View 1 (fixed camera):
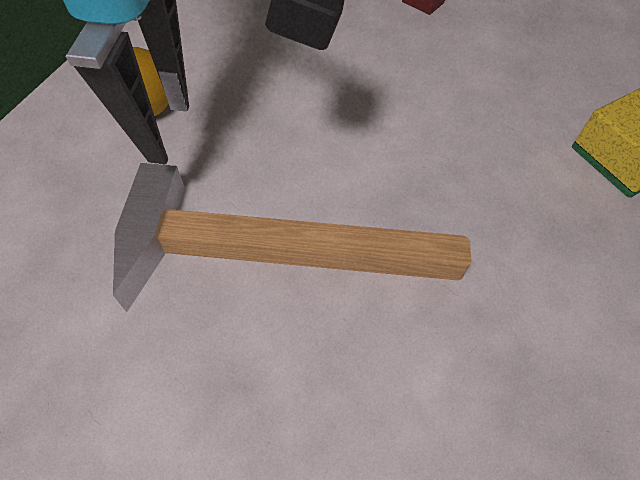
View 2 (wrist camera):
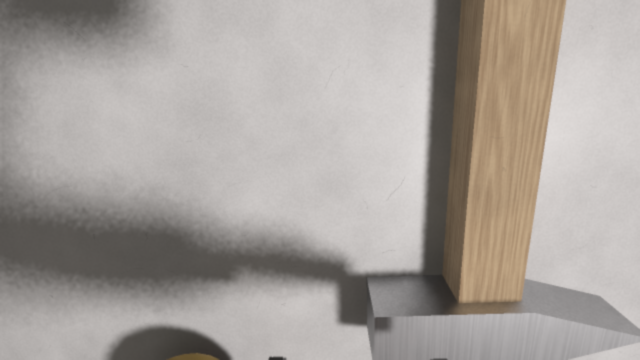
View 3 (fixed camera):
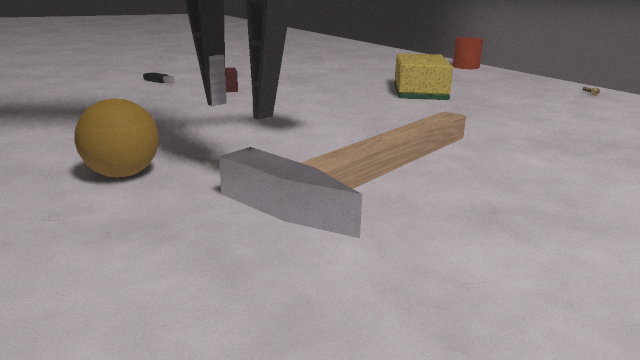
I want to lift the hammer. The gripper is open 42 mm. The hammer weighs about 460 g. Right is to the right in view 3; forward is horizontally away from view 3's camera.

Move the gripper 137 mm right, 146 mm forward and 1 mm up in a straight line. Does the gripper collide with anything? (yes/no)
no
